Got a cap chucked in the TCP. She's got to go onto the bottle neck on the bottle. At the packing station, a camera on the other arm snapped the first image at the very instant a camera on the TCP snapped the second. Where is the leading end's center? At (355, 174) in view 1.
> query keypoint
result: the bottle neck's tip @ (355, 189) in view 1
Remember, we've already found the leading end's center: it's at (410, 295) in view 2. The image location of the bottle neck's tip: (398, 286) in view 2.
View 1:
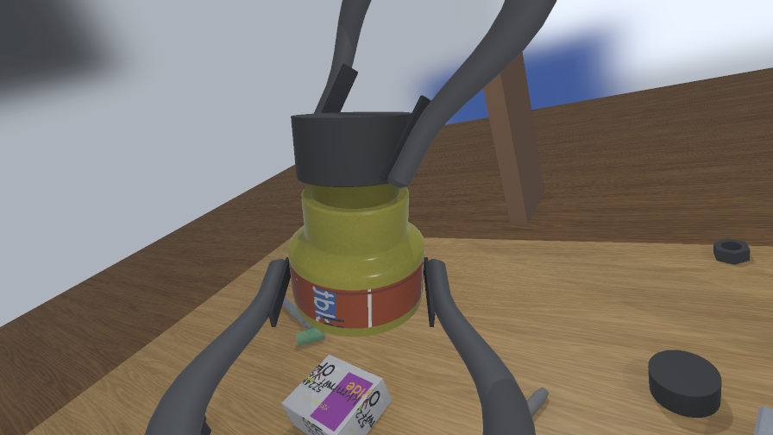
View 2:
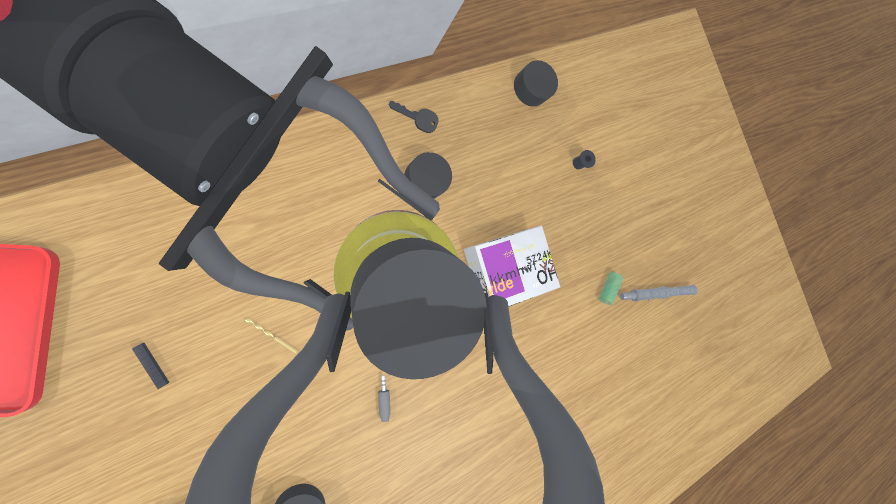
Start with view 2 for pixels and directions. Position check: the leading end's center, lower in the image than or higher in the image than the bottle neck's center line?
Lower
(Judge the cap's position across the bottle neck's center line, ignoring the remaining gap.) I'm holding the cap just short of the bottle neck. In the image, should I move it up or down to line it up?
up
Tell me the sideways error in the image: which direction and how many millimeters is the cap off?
Right, 4 mm
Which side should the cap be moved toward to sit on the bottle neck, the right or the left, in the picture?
left
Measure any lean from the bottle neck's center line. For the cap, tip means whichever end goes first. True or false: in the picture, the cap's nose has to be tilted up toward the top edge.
False
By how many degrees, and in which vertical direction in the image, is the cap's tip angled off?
4° up
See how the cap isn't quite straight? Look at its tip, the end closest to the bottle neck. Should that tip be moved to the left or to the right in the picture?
Right
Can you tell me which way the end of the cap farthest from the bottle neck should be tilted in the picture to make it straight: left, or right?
Left
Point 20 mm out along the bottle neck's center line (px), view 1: (353, 136)
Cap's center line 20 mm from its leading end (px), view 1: (352, 119)
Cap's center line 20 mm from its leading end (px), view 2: (421, 314)
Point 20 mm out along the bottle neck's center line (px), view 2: (398, 299)
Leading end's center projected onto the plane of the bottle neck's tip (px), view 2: (410, 293)
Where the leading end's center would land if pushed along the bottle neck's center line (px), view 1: (355, 184)
